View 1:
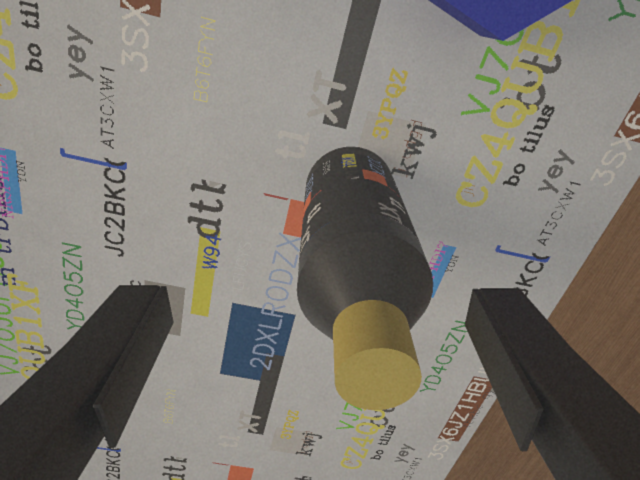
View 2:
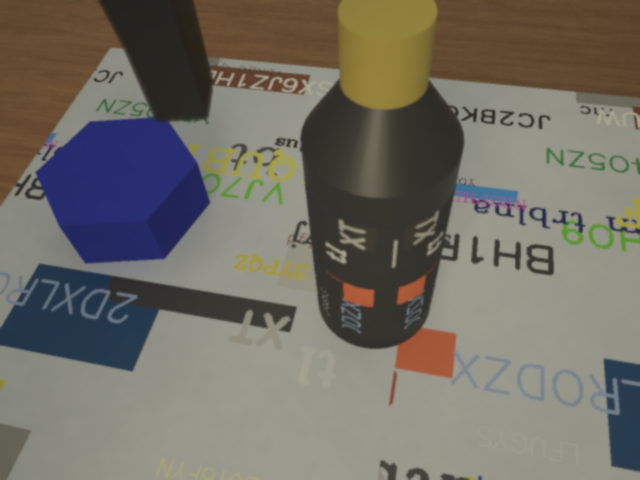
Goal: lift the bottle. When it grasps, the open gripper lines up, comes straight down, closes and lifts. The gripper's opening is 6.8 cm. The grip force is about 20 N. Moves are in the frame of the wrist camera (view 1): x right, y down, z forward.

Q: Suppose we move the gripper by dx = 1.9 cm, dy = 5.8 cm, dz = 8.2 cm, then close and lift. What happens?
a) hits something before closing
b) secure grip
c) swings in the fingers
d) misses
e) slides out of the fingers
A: d

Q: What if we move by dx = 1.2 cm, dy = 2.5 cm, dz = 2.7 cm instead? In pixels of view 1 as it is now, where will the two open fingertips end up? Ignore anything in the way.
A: (242, 376) and (476, 378)

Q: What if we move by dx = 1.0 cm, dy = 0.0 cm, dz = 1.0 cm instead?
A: (222, 298) and (493, 300)

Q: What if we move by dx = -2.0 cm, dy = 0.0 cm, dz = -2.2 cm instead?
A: (12, 323) and (398, 326)

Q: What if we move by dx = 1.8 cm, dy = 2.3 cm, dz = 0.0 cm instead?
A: (249, 405) and (546, 408)
